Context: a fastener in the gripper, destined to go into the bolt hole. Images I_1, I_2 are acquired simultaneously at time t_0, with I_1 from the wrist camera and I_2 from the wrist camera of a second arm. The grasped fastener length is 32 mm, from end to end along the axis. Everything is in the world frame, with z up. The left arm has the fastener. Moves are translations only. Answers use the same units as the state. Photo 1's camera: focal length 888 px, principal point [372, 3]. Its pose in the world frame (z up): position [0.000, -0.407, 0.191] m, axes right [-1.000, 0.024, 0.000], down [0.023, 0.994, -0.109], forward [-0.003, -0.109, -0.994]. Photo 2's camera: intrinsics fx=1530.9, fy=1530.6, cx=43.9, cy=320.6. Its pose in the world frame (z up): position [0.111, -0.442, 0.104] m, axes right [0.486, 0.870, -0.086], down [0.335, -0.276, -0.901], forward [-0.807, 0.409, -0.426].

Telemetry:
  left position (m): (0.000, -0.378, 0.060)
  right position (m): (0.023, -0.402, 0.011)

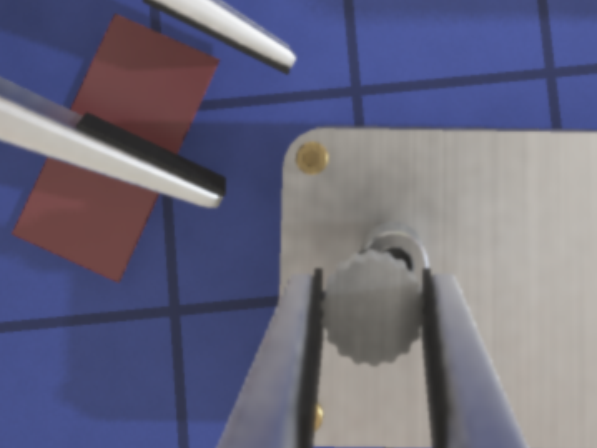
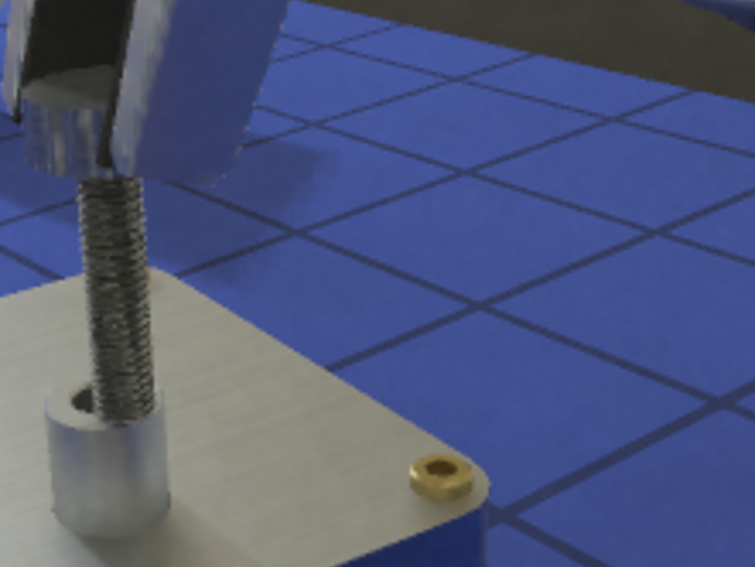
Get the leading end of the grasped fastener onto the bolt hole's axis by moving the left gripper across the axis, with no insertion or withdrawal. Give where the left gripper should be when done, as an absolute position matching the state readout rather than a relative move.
(-0.004, -0.378, 0.060)
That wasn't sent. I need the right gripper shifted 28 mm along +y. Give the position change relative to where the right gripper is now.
(0.000, 0.028, 0.000)
